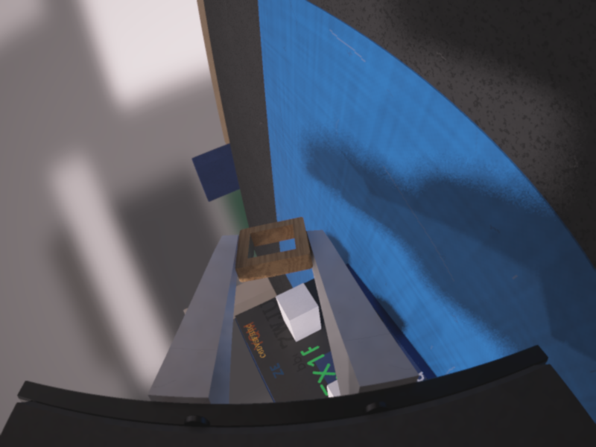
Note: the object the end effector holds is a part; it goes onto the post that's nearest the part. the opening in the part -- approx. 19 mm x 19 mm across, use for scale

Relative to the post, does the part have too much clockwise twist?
Yes.
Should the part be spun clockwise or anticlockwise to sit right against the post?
anticlockwise
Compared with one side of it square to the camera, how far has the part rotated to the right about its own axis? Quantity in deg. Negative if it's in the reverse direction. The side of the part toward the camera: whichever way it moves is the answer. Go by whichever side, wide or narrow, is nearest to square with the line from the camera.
-8.2
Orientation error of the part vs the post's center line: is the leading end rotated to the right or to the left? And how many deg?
1.0° right
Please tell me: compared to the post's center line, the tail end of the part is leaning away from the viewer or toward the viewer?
Away
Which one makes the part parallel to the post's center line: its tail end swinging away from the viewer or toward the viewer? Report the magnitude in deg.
16.1° toward
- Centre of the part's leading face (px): x=275, y=254
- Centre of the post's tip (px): x=296, y=301
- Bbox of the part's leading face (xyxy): [239, 229, 313, 283]
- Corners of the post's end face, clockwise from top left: x=275, y=296, x=303, y=283, x=318, y=306, x=289, y=320
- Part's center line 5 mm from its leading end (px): x=272, y=244
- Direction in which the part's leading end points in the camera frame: [0.19, 0.85, 0.49]
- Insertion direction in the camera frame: [0.12, 0.69, 0.71]
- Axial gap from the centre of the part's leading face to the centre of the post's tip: 44.6 mm
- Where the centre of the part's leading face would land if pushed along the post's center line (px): x=289, y=306
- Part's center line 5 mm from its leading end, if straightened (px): x=273, y=247
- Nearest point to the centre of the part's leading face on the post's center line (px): x=283, y=249
